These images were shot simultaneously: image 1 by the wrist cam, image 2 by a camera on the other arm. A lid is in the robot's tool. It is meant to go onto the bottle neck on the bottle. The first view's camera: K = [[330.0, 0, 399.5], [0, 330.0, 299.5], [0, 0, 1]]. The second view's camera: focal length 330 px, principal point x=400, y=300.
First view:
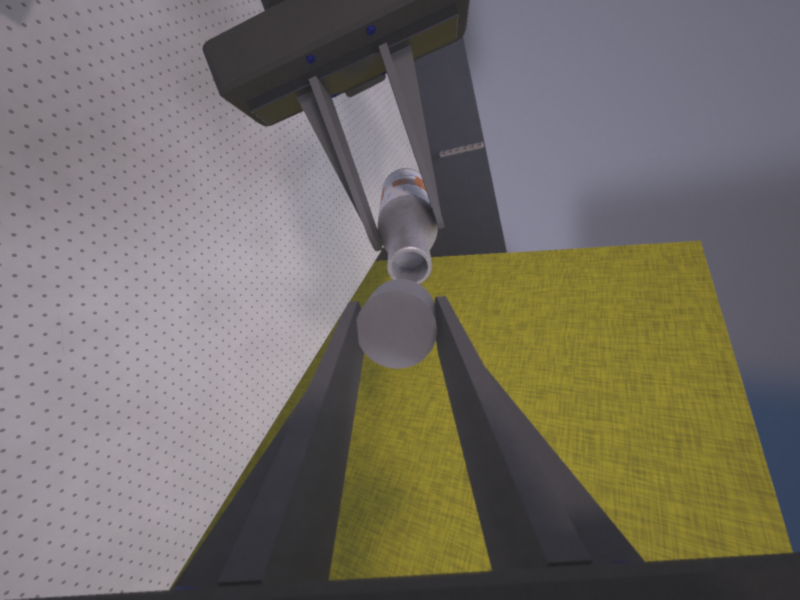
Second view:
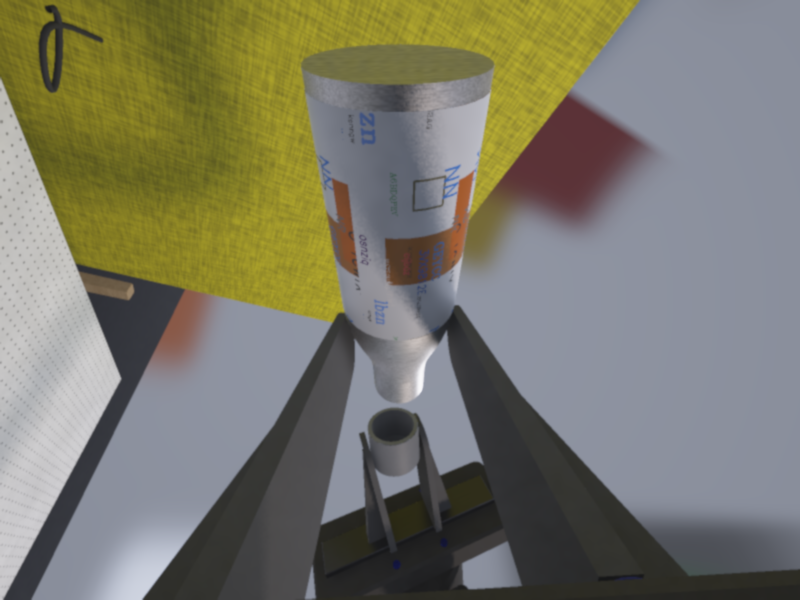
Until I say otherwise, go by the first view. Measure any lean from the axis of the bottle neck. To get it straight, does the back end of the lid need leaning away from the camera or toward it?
Away from the camera

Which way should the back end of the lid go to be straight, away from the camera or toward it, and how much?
Away from the camera, 22 degrees.

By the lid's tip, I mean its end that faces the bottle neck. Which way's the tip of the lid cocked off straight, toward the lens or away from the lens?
Away

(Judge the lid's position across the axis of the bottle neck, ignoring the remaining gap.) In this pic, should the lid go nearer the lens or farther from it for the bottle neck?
Farther

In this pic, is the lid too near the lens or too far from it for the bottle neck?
Too near

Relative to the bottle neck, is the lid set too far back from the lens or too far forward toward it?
Too far forward toward the lens, 1.9 mm.

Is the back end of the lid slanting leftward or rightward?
It slants leftward.

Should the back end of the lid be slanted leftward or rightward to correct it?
It should be slanted rightward.

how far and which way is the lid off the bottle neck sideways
4.4 mm left
